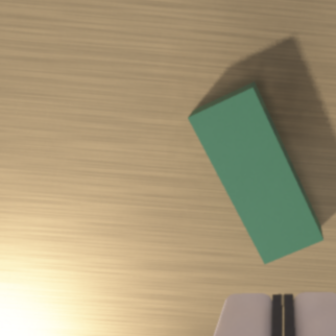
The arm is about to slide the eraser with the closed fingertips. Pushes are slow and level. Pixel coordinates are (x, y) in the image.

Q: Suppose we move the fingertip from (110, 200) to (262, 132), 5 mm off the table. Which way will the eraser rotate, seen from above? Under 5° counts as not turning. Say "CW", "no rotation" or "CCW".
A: CW
